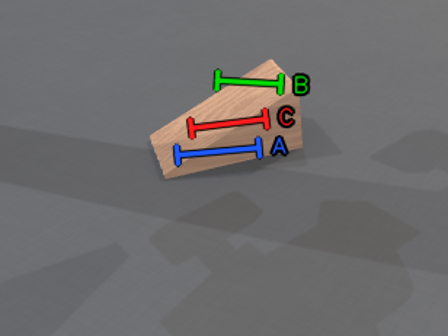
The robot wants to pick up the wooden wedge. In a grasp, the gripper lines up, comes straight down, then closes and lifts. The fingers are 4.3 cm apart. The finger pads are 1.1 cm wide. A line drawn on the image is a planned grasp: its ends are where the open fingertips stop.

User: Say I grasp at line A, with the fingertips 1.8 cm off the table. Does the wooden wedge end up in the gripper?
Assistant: No
